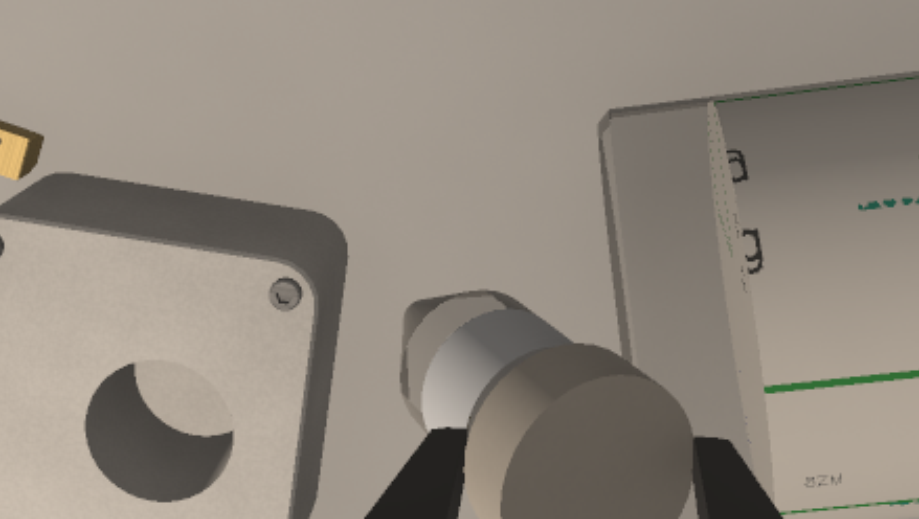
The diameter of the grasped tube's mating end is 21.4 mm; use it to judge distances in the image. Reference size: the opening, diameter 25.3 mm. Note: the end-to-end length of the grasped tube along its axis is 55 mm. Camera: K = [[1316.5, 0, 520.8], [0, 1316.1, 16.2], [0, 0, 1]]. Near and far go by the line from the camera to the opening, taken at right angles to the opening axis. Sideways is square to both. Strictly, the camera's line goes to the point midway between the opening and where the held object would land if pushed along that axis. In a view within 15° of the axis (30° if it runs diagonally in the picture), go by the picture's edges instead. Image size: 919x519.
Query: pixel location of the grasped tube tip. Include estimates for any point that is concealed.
(419, 316)

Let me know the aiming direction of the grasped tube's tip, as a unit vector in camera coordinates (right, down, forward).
[-0.45, -0.14, 0.88]

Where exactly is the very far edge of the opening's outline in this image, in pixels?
(126, 492)

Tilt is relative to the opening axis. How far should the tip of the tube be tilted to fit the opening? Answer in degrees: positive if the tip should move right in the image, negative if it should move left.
+26°

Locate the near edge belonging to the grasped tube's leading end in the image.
(426, 300)

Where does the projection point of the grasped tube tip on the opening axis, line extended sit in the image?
(126, 476)

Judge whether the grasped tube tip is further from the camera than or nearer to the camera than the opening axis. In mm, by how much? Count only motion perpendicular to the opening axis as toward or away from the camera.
Nearer, 46.2 mm

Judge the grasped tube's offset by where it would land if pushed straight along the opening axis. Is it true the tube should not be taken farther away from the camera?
No

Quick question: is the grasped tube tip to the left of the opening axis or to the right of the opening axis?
Right

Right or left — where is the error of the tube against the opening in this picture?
Right

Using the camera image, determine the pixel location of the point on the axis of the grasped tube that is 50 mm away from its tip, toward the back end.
(580, 463)

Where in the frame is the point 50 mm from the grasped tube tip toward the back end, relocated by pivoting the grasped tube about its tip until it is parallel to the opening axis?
(362, 479)

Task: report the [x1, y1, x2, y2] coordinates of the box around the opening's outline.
[85, 359, 233, 502]

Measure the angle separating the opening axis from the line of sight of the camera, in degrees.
31 degrees

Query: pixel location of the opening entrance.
(159, 431)

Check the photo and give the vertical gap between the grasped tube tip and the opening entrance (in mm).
15.5 mm

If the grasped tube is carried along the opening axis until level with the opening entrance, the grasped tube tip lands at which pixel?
(432, 281)
